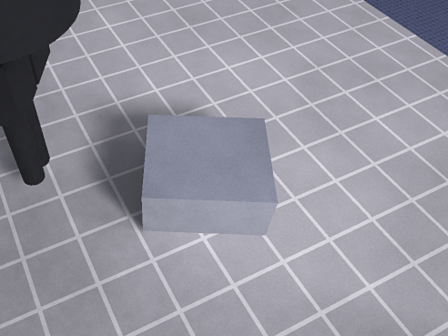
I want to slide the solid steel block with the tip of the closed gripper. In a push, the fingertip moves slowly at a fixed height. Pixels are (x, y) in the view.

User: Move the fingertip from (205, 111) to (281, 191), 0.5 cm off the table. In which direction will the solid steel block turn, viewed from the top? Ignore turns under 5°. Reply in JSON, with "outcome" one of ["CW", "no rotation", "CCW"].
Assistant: {"outcome": "CW"}
